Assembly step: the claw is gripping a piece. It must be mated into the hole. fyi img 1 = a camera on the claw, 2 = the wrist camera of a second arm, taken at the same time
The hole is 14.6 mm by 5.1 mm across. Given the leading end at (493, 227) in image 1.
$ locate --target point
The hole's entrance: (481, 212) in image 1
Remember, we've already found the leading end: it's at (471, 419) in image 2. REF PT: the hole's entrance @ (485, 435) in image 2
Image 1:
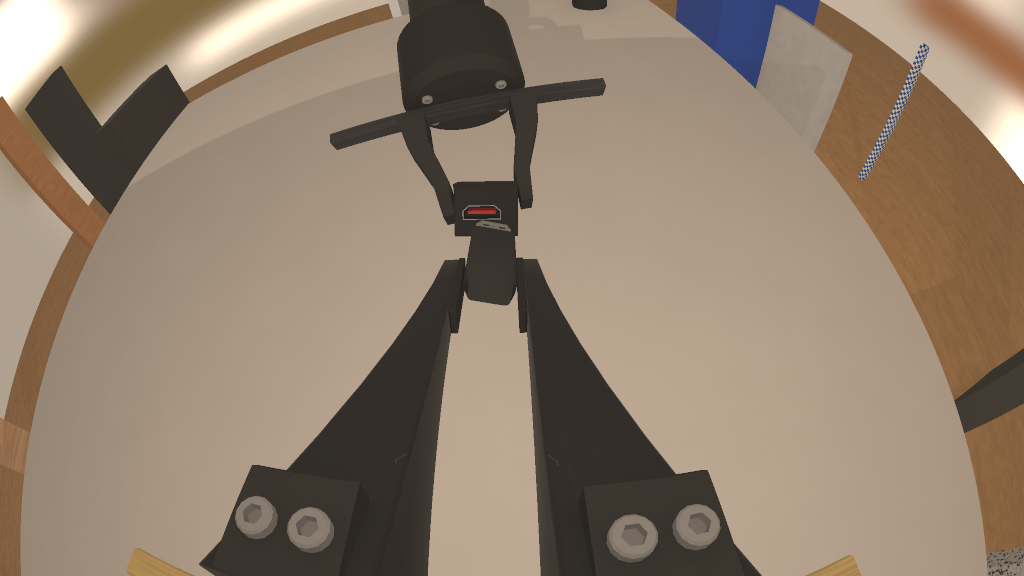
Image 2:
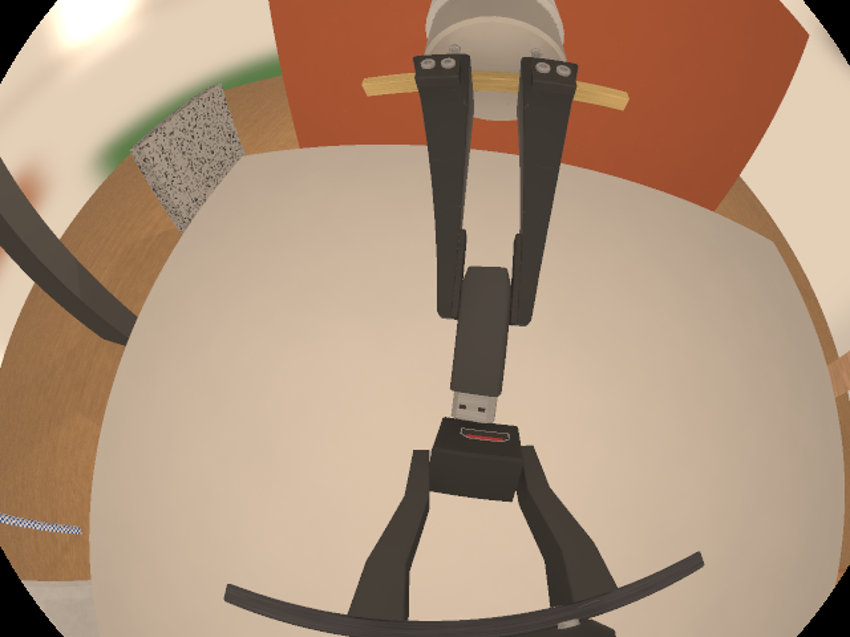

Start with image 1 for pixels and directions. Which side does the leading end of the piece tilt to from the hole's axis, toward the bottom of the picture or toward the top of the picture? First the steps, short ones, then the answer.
Leading end at (493, 227)
30 mm back along its center line: (491, 263)
If it were straight, that would be at (489, 243)
The difference has a component of 20.4 px toward the bottom of the picture
At about 2.97 px/mm, that's 20.4 / 2.97 = 6.9 mm
Its tail end leans asin(6.9 / 30) = 13° that way, so its leading end points toward the top of the picture
=> up
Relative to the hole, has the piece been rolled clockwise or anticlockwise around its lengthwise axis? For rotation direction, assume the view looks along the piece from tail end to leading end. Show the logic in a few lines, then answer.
Across its leading end, its midline runs from (476, 224) to (510, 230)
Matched to the hole, that would run from (475, 227) to (511, 227)
So it's rolled about 12° clockwise
=> clockwise
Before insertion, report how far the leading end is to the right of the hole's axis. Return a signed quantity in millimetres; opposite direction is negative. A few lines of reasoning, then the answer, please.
Leading end at (493, 227), hole at (481, 212)
Gap along the axis ≈ 1.9 mm
Pushed straight in, it lands at (493, 226)
Its miss has a component of 11.8 px to the right
Scale that way ≈ 2.49 px/mm
Offset = 11.8 / 2.49 = 4.7 mm
=> 4.7
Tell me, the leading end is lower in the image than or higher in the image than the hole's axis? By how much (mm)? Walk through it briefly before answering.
Leading end at (493, 227), hole at (481, 212)
Gap along the axis ≈ 1.9 mm
Pushed straight in, it lands at (493, 226)
Its miss has a component of 14.2 px toward the bottom of the picture
Scale that way ≈ 2.46 px/mm
Offset = 14.2 / 2.46 = 5.8 mm
=> 5.8 mm lower
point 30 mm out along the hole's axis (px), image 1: (474, 224)
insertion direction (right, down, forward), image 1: [0.00, -0.32, 0.95]
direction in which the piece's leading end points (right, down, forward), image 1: [-0.02, -0.53, 0.85]
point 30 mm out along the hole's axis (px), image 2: (500, 341)
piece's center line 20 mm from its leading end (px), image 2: (479, 358)
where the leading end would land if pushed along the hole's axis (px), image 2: (471, 425)
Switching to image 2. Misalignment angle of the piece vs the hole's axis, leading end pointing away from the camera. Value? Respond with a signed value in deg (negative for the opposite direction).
-13
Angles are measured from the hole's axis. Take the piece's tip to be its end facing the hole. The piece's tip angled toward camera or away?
toward
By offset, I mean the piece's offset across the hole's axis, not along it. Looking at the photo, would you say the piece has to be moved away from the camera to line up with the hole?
No
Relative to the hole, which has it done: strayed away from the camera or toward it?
away
